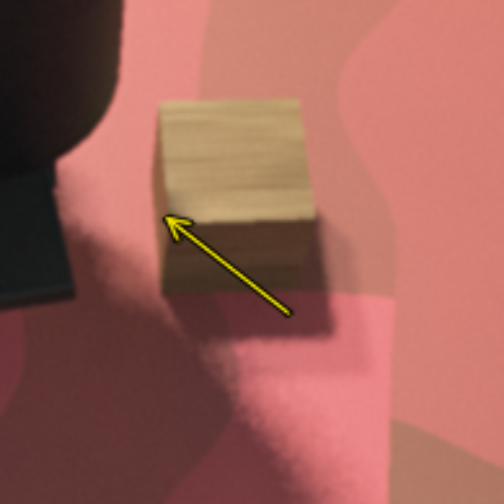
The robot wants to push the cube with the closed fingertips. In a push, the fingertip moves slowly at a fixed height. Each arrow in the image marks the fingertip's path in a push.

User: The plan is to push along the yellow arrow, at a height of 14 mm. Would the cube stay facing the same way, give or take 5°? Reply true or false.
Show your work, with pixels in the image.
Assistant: The push goes from (288, 313) to (167, 218).
In the image, it goes mostly left.
The center of mass is at (228, 197). Projected to the push's height, it's at (227, 202).
The push's line passes below the center of mass.
Pushing left, below the center of mass, turns it clockwise.
Answer: false
